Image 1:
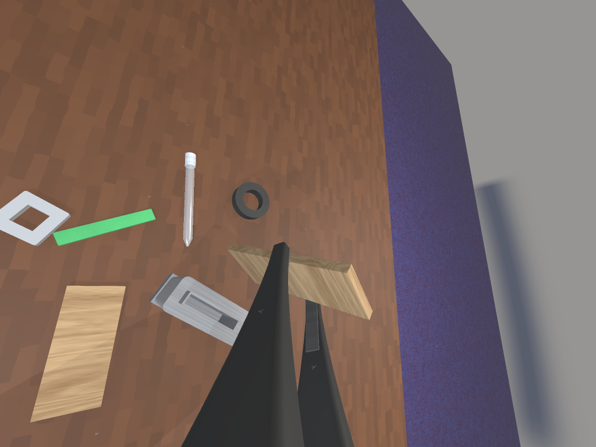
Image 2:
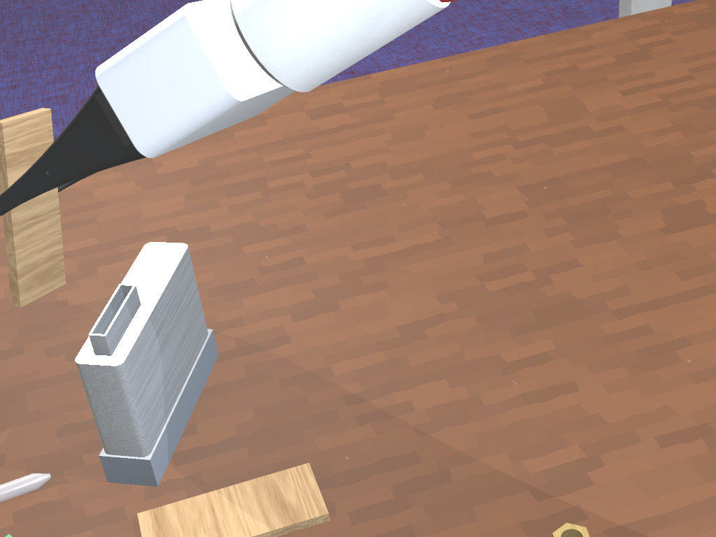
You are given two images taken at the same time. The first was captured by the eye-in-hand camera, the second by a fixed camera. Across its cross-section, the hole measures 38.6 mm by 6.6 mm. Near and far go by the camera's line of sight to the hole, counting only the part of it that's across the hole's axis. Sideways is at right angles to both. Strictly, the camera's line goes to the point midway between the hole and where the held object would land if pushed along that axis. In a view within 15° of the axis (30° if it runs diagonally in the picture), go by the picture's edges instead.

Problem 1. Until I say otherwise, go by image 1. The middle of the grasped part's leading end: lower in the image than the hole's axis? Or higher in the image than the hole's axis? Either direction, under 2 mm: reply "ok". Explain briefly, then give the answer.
Leading end at (244, 264), hole at (212, 312)
Gap along the axis ≈ 8.0 mm
Pushed straight in, it lands at (240, 264)
Its miss has a component of 50.1 px toward the top of the picture
Scale that way ≈ 1.47 px/mm
Offset = 50.1 / 1.47 = 34.1 mm
Answer: higher
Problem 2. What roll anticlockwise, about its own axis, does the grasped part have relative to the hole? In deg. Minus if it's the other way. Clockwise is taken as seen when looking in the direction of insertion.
-8
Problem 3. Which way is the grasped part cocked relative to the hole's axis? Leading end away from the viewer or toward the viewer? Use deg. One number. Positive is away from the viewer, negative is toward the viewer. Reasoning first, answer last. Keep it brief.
If it were straight, the grasped part would be seen about 23° from end-on
It's seen about 38° from end-on
Its back end leans 38 - 23 = 15° away from the viewer, so its leading end points toward the viewer
Answer: -15
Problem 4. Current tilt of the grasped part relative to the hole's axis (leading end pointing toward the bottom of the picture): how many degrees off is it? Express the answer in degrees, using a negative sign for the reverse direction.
-9
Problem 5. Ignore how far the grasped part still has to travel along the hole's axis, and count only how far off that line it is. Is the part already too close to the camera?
No
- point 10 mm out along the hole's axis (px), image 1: (217, 314)
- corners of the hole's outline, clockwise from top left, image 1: (191, 293), (238, 320), (233, 330), (184, 303)
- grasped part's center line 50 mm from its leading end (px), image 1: (296, 277)
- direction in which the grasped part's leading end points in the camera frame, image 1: [-0.76, -0.03, 0.65]
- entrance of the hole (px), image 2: (112, 309)
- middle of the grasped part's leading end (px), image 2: (39, 295)
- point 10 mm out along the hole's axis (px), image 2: (108, 293)
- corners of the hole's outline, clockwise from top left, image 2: (120, 285), (132, 285), (104, 334), (91, 333)
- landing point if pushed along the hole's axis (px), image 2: (43, 307)
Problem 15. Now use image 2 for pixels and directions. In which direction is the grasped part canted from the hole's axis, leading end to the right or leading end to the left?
left
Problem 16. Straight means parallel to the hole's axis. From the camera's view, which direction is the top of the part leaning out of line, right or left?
Right
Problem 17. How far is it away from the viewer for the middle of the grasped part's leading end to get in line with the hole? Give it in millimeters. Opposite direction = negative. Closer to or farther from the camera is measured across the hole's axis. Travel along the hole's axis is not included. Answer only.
-18.6
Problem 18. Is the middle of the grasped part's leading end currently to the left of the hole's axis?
yes
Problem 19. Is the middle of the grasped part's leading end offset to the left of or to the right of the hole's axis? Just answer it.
left
